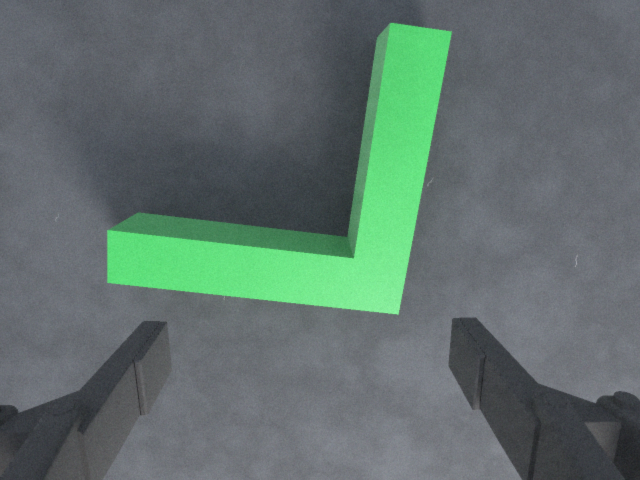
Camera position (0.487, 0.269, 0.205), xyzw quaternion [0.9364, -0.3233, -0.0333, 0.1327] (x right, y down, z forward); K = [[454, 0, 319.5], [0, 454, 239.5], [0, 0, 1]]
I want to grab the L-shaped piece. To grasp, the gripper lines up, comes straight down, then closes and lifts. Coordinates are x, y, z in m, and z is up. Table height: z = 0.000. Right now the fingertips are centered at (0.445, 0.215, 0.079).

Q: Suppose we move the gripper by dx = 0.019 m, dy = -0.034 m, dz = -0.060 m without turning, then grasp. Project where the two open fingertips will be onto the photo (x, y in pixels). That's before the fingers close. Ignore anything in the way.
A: (293, 310) and (486, 307)

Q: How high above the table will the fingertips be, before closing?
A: 0.019 m

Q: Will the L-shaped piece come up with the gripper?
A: No.
